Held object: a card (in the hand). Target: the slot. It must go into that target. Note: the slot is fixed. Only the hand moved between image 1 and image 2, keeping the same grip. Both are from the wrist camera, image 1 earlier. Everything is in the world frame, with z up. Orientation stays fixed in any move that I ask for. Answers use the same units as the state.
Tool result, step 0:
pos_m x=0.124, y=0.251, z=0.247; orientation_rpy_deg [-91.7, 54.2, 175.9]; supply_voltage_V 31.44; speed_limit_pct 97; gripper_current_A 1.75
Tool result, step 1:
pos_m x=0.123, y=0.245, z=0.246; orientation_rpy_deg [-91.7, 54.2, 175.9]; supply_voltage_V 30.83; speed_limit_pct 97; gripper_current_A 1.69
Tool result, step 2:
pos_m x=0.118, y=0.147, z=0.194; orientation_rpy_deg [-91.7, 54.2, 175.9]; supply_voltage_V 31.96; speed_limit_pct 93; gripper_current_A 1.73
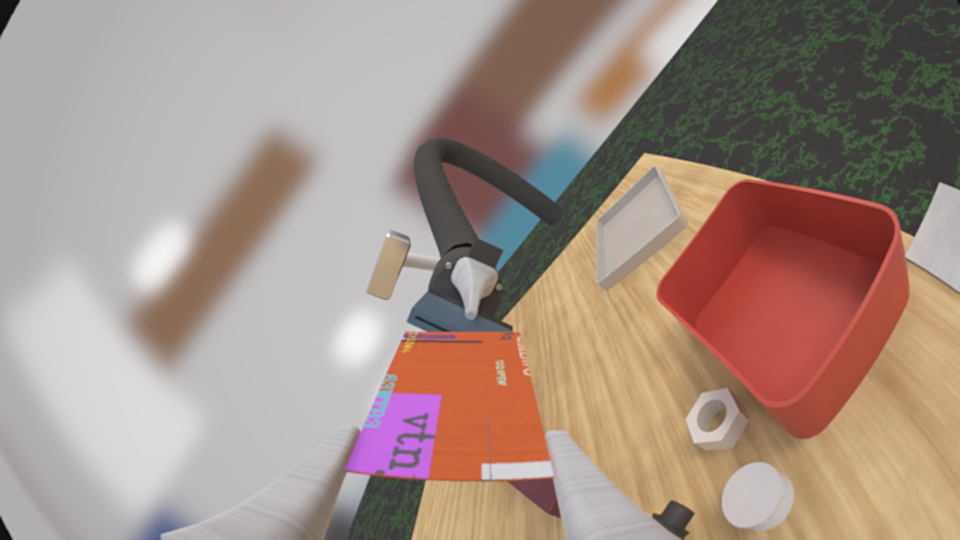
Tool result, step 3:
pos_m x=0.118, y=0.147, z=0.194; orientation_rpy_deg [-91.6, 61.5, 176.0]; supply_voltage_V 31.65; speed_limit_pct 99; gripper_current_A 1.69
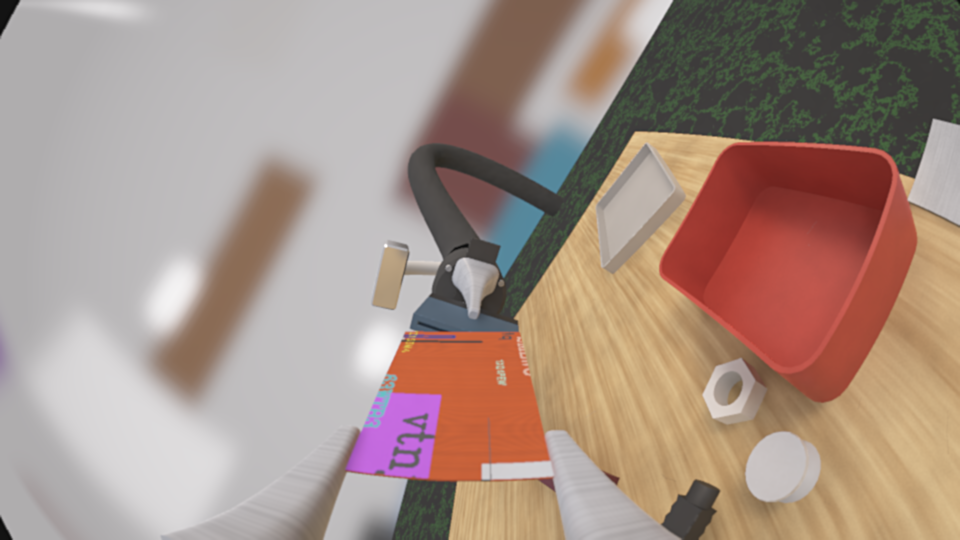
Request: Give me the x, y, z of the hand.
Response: x=0.118, y=0.147, z=0.194
